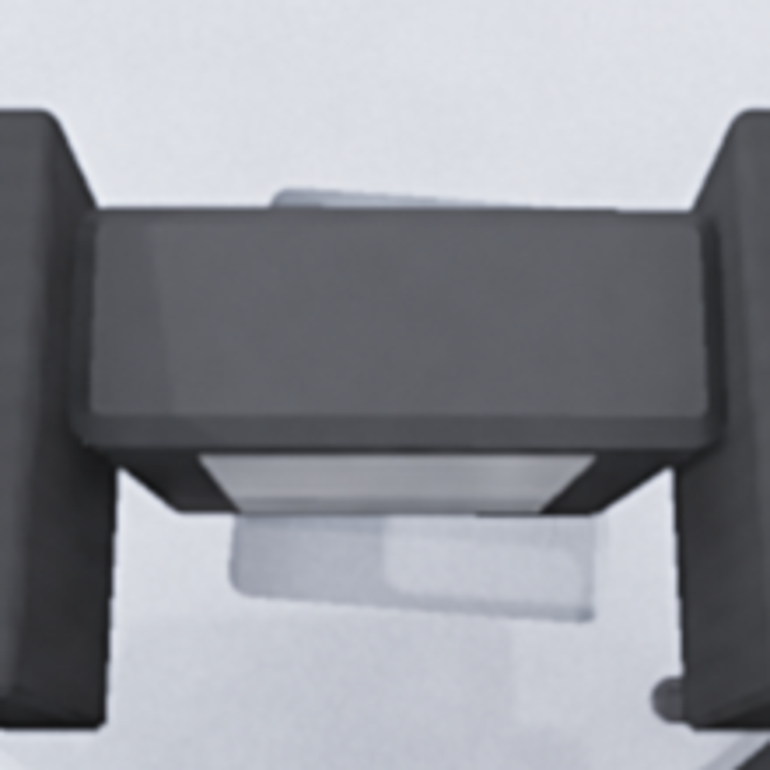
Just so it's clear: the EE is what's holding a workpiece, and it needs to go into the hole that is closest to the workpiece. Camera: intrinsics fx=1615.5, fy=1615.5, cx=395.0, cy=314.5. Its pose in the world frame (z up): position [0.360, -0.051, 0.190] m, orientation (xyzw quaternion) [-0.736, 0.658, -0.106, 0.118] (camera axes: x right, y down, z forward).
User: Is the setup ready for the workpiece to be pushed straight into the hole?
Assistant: No. Tilt the workpiece's tail end 6° toward the top of the picture, pivoting on its lower end. Roll it 5° clockwise, as seen from its tail end. Shift the workpiece 2.7 mm to the right and 2.4 mm toward the bottom of the picture. Then guide it straight in.

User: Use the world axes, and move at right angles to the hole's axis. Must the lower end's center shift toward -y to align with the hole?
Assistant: Yes

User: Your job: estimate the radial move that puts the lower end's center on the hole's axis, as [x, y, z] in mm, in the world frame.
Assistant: [-2.1, -3.0, 0.0]

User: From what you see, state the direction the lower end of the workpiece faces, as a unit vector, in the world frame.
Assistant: [0.10, 0.03, -0.99]

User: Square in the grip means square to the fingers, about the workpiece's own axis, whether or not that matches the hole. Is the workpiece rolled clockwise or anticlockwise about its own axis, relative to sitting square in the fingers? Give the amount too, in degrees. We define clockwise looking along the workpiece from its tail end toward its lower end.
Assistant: 0°

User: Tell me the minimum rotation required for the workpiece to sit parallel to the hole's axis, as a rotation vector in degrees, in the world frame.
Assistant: [-2, 6, 0]

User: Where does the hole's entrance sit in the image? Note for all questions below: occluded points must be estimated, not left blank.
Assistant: (419, 536)

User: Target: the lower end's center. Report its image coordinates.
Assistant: (388, 434)

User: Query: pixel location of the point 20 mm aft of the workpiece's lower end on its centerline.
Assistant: (392, 388)

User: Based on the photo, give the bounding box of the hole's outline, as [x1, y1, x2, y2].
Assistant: [224, 450, 610, 626]

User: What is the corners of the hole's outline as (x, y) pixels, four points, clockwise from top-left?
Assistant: (240, 450), (610, 478), (605, 626), (224, 596)

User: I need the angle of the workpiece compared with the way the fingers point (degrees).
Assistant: 84

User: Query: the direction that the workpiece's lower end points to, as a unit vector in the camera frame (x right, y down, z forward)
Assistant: [-0.02, 0.21, 0.98]

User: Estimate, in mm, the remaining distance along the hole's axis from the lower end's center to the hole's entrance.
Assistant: Can't tell exactly when looking along the axis: roughly 22 to 38 mm. A look from the side would settle it.

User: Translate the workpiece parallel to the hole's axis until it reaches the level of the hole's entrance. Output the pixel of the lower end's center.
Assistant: (389, 510)

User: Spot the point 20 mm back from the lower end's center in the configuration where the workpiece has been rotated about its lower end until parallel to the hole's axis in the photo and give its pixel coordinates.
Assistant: (386, 356)
